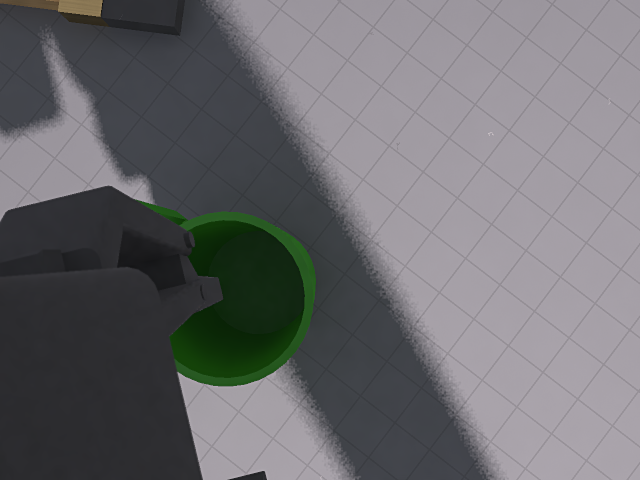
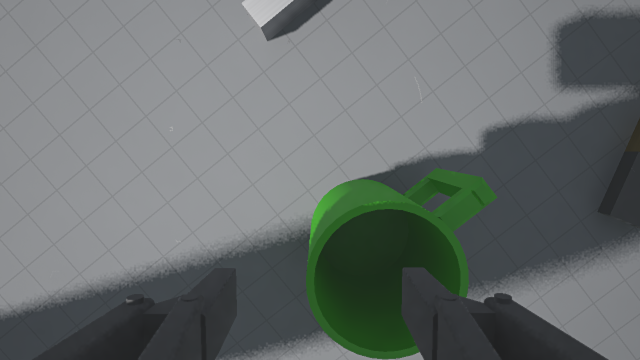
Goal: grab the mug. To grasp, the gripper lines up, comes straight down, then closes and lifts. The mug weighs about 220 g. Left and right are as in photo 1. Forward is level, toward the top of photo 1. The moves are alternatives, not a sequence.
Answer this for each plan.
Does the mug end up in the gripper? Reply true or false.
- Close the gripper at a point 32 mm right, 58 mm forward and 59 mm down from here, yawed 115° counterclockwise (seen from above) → true
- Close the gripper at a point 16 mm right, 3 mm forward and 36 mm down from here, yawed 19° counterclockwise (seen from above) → true
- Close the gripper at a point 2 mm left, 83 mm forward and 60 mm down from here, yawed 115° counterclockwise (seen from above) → false
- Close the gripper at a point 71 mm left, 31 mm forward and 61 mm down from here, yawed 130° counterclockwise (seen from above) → false
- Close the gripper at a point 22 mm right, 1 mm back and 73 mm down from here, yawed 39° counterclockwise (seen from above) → true
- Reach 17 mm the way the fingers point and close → false
